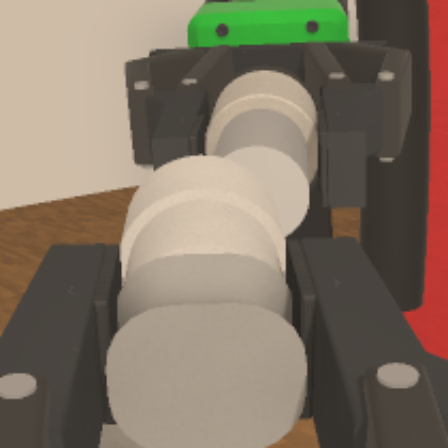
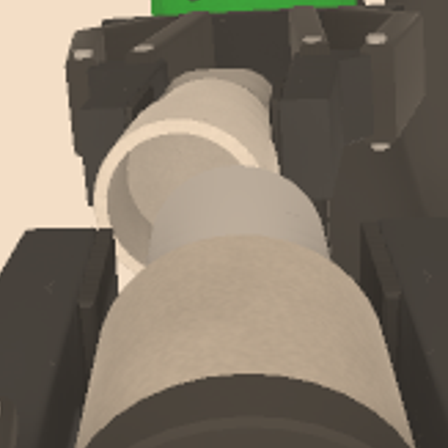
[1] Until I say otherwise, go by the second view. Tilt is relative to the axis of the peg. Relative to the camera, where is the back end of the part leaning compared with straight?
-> Away from the camera

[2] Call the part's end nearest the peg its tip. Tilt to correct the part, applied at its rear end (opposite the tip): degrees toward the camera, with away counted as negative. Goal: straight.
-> 1.6°

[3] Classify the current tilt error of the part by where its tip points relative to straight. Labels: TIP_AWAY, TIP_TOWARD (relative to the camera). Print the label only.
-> TIP_TOWARD

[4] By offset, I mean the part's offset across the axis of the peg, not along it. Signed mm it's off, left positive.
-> 9.0 mm

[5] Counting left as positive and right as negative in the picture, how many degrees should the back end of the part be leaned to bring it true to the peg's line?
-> 6.4°

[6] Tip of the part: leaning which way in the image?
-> Left

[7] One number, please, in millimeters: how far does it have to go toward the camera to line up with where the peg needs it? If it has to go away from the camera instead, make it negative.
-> +6.1 mm
